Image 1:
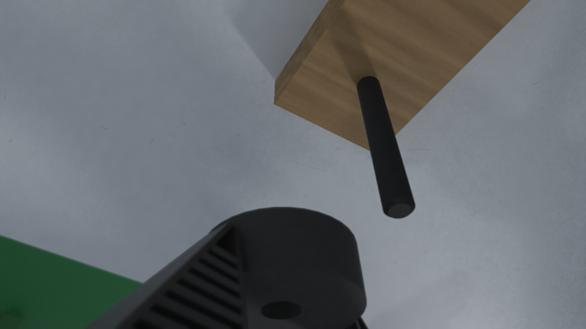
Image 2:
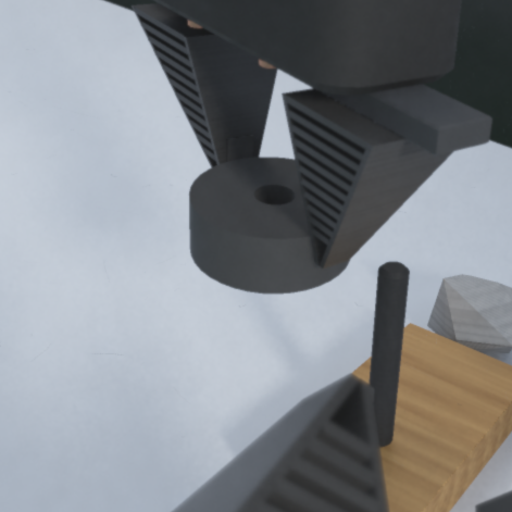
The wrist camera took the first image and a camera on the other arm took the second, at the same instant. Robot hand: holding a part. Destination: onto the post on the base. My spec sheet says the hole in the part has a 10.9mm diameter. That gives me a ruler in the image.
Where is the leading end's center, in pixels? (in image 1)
(280, 253)
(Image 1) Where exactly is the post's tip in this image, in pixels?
(399, 211)
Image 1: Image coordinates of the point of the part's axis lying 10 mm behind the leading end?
(280, 285)
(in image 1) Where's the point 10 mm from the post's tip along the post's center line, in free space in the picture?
(407, 240)
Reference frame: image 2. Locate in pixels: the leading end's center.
(272, 247)
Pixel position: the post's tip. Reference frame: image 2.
(394, 266)
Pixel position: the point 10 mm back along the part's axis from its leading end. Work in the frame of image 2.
(273, 216)
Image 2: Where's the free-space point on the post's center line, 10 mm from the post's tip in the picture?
(396, 237)
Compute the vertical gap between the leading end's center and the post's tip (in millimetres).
8.1
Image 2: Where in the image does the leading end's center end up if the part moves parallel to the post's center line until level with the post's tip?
(272, 272)
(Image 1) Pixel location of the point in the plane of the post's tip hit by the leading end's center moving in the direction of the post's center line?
(280, 230)
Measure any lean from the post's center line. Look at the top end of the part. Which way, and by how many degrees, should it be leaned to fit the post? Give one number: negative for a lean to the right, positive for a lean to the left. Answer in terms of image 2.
+2°
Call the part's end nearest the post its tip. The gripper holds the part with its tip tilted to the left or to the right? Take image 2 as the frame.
The tip is tilted to the left.
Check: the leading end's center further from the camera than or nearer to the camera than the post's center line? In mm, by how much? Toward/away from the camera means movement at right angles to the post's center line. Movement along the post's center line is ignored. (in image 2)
6.3 mm nearer
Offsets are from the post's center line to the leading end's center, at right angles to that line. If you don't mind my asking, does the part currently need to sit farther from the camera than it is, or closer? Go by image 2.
farther
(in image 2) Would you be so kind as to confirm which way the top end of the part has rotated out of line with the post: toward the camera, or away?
Toward
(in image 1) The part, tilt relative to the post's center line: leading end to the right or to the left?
Left
